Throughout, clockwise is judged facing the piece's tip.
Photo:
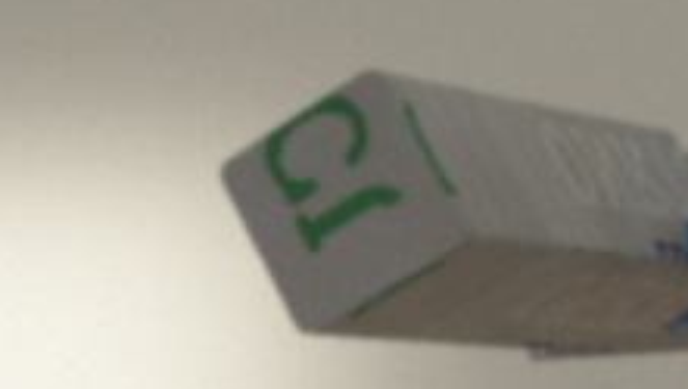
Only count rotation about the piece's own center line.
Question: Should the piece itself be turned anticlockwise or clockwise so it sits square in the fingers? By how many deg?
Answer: clockwise, 25 deg

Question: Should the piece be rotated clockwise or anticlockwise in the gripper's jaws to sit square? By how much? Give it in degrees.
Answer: clockwise, 25 deg
